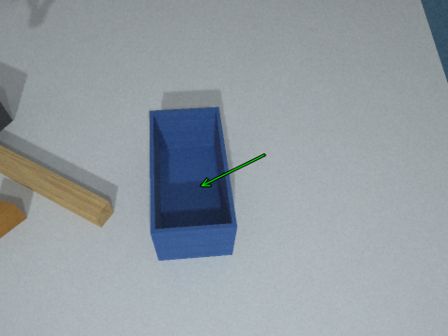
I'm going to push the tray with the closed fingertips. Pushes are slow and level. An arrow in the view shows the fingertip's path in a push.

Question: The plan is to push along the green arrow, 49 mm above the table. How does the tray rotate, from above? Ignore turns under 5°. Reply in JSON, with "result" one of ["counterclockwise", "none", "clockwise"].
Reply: {"result": "clockwise"}
